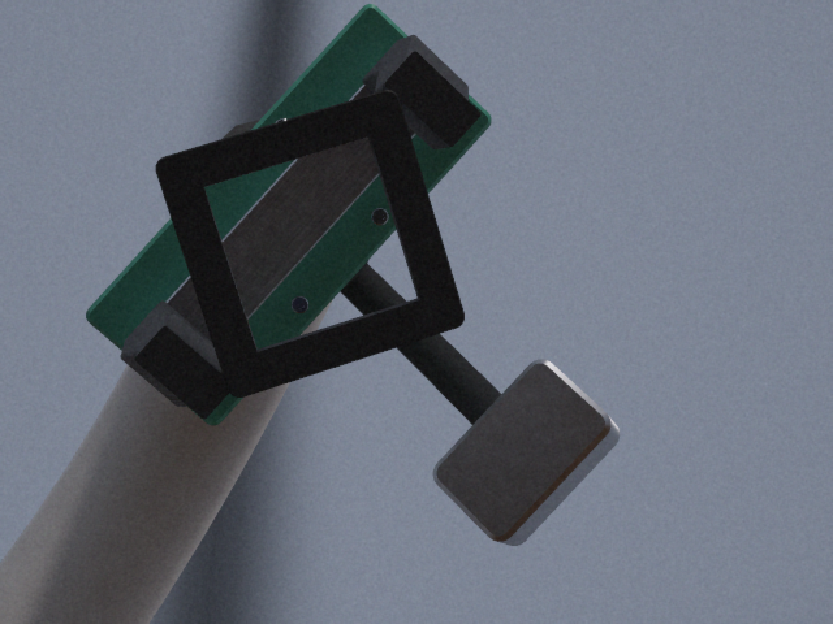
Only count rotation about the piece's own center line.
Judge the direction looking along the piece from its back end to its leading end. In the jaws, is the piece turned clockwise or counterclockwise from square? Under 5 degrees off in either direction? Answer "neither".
Counterclockwise

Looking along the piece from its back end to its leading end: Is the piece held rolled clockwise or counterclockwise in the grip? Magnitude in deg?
Counterclockwise, 30 degrees
